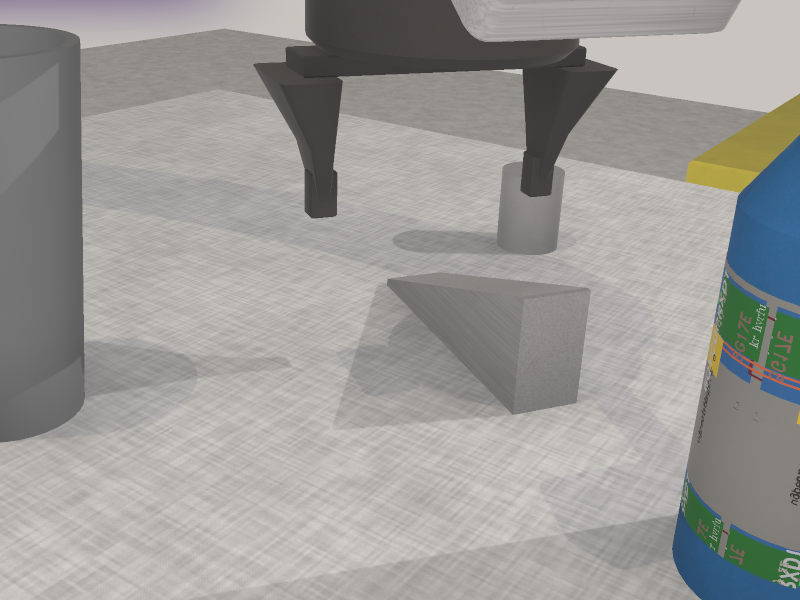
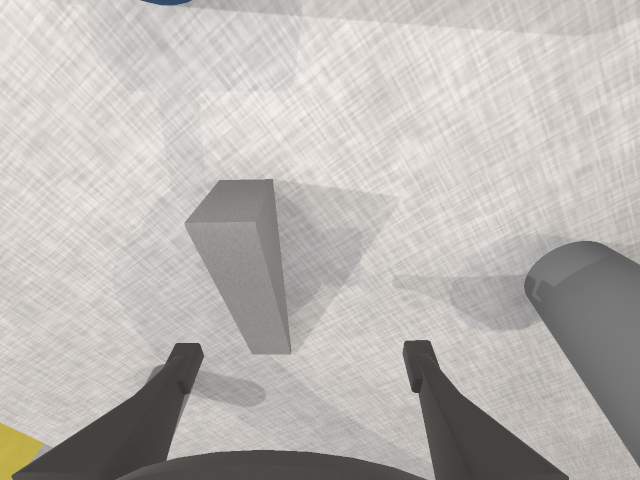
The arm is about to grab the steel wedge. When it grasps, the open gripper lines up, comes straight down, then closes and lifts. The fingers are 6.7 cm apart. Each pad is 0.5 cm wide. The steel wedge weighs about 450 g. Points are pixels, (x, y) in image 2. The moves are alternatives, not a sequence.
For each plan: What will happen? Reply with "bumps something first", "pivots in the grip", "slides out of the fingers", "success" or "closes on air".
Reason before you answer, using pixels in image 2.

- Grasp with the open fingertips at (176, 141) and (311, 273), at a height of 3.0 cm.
Way in: clear.
The fingers overlap it by 1.1 cm from their tips.
They meet a corner or a slope.
That's too steep for friction to hold.
Answer: slides out of the fingers

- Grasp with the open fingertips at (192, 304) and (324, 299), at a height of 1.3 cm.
Way in: clear.
The fingers overlap it by 0.8 cm from their tips.
Width at the pads: 2.3 cm
Once gripped, the pads press on it head-on.
Weight: about 450 g
Center of mass: (252, 270), 2.0 cm horizontally from the middle of where it's gripped
The pads can hold that.
Answer: success

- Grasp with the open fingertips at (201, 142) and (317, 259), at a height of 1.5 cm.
Way in: clear.
The fingers overlap it by 2.5 cm from their tips.
They meet a corner or a slope.
That's too steep for friction to hold.
Answer: slides out of the fingers

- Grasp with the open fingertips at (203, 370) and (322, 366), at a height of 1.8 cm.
Way in: clear.
Between the pads: nothing. They close 1.2 cm short of it.
Answer: closes on air

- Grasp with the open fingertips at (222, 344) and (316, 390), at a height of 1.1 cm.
Way in: clear.
Between the pads: nothing. They close 0.4 cm short of it.
Answer: closes on air

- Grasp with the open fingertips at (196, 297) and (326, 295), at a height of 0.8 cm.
Way in: clear.
The fingers overlap it by 1.3 cm from their tips.
Width at the pads: 2.3 cm
Once gripped, the pads press on it head-on.
Weight: about 450 g
Center of mass: (252, 270), 2.0 cm horizontally from the middle of where it's gripped
The pads can hold that.
Answer: success
